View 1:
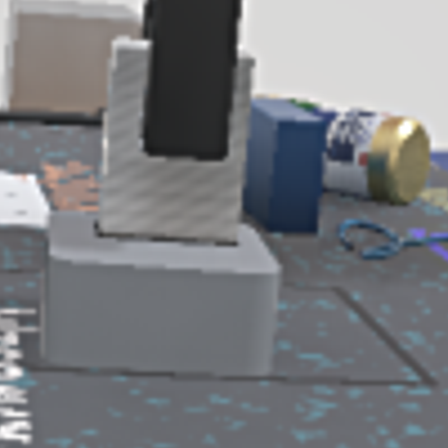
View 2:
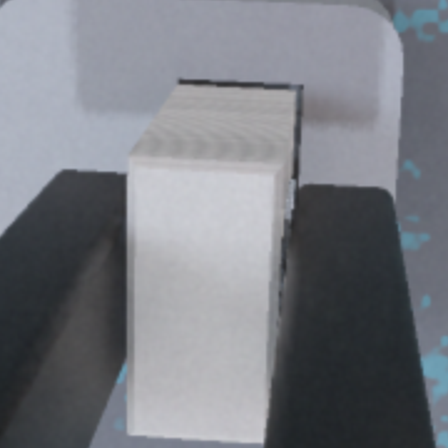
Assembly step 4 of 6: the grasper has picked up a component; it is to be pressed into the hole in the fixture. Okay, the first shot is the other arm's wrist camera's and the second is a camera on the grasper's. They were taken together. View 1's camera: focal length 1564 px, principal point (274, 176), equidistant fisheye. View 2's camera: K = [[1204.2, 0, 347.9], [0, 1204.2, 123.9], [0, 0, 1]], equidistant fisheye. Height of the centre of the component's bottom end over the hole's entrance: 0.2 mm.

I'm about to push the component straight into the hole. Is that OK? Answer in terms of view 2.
Yes. It's lined up and straight, so slide it straight in.
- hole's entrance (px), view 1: (165, 234)
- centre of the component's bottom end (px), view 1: (166, 234)
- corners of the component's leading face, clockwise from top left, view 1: (101, 224), (225, 232), (232, 244), (103, 235)
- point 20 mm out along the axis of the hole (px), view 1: (173, 142)
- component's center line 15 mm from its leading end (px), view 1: (172, 165)
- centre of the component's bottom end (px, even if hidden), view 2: (232, 198)
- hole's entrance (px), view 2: (236, 197)
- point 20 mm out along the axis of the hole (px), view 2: (222, 244)
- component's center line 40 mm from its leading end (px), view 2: (201, 307)
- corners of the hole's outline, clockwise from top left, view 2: (177, 78), (303, 84), (293, 310), (173, 304)
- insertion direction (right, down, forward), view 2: [-0.01, -0.20, 0.98]
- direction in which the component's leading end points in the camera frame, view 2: [-0.02, -0.20, 0.98]
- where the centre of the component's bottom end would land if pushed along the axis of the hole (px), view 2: (233, 197)
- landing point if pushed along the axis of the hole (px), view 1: (165, 235)
